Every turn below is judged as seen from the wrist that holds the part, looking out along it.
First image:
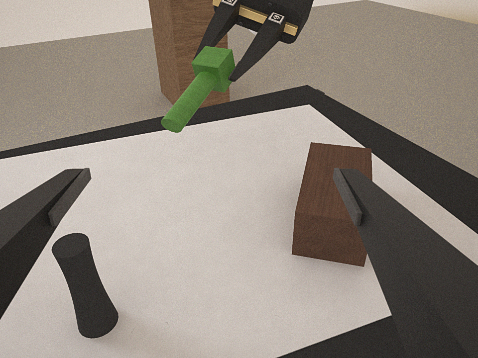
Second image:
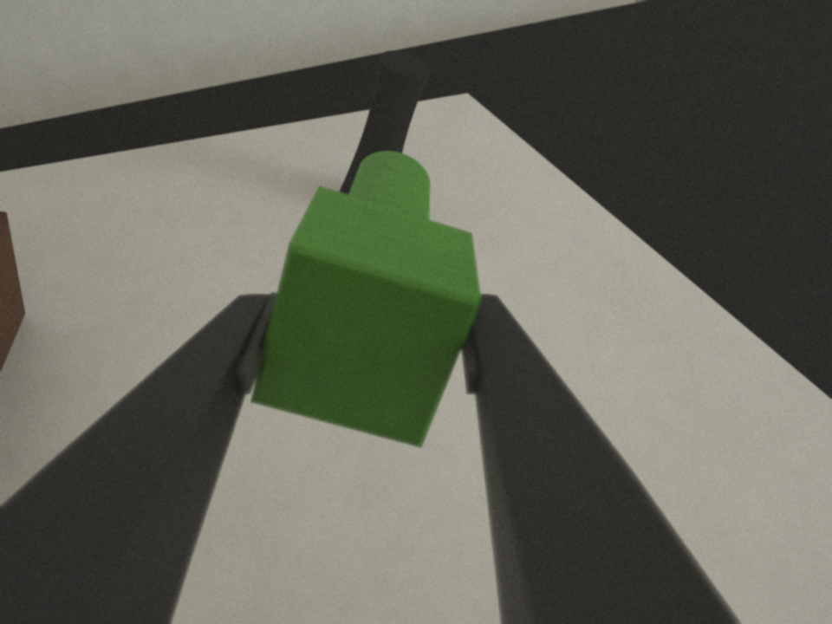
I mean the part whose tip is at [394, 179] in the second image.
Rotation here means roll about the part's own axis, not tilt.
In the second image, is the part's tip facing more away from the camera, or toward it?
away
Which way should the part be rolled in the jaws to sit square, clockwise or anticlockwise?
anticlockwise
